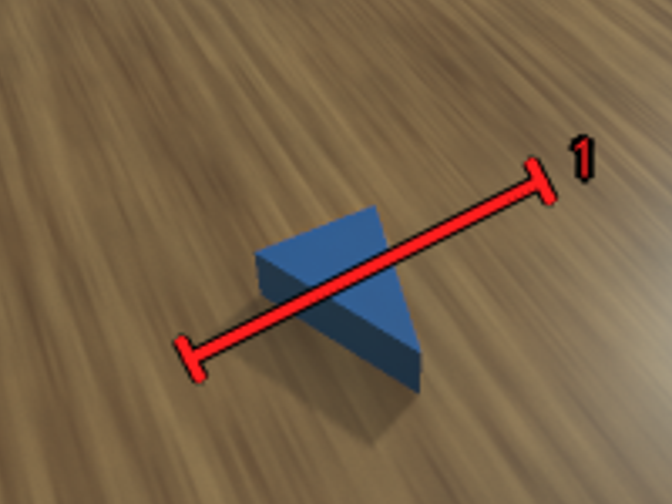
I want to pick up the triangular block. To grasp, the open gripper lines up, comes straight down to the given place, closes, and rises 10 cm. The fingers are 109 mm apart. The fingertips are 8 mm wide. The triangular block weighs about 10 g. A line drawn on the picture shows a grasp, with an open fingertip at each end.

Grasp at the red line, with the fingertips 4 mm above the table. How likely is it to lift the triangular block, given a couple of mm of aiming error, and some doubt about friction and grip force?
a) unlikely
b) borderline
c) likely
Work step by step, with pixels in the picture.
Open fingertips: [190, 359] and [540, 181]
Way in: clear.
The fingers overlap it by 10 mm from their tips.
Width at the pads: 31 mm
Once gripped, the pads press on it head-on.
Weight: about 10 g
Center of mass: [349, 287], 6 mm horizontally from the middle of where it's gripped
The pads can hold that.
Answer: c
